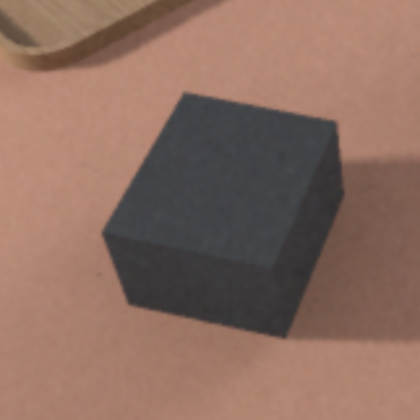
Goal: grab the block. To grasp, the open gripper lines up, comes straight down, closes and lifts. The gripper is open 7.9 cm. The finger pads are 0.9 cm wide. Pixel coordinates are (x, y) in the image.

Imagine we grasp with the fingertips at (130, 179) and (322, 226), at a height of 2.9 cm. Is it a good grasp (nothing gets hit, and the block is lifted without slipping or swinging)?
Yes
